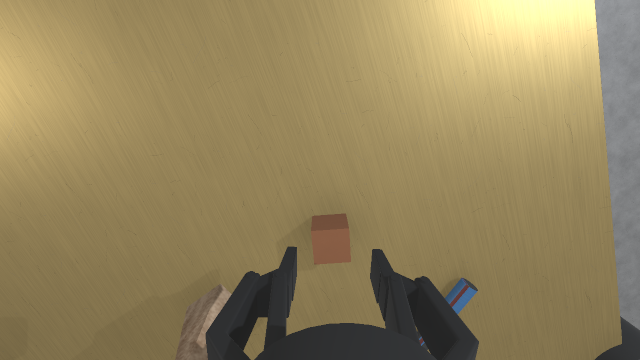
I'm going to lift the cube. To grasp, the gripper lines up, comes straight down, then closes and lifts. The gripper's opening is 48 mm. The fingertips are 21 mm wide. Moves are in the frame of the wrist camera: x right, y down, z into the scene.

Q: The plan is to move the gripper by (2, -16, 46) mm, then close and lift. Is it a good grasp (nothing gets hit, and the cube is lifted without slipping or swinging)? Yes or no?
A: Yes

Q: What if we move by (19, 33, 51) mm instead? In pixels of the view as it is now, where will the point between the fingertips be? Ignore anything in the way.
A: (354, 283)

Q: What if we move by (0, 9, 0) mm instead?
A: (334, 276)

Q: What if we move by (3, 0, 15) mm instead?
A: (337, 255)

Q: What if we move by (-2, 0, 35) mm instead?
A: (329, 248)
